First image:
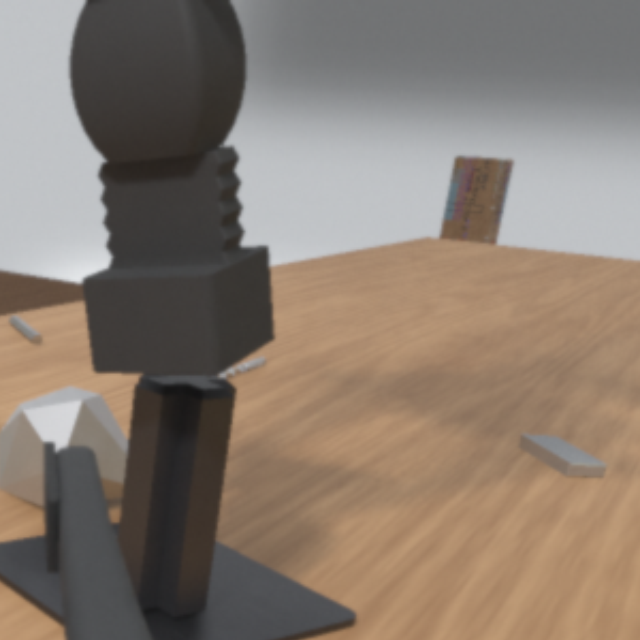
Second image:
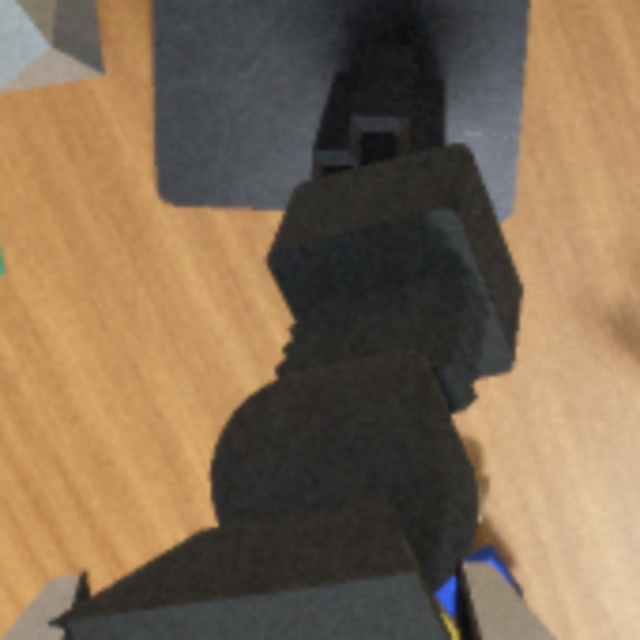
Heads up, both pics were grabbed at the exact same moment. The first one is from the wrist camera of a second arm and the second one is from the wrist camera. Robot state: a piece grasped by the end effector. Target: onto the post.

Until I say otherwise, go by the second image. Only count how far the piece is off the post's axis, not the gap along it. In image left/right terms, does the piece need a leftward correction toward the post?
Yes
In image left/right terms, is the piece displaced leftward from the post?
No
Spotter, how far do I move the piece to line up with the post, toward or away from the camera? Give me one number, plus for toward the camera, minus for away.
+6.7 mm
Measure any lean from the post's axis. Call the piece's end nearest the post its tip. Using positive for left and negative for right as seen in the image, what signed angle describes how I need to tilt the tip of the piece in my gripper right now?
5.2°
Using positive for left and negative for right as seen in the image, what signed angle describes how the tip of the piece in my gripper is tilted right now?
-5.2°
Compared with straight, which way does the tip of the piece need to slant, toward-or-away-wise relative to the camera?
Away from the camera
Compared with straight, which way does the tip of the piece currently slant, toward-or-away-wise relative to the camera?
Toward the camera
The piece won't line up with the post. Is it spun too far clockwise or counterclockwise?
It's spun 22.3° too far counterclockwise.
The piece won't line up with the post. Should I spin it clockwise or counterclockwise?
Spin it 22.3° clockwise.
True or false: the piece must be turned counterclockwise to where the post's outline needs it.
False
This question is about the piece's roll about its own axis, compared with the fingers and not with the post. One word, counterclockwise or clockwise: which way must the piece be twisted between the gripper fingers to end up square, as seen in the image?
clockwise
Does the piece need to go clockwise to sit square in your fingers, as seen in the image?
Yes
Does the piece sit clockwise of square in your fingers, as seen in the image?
No
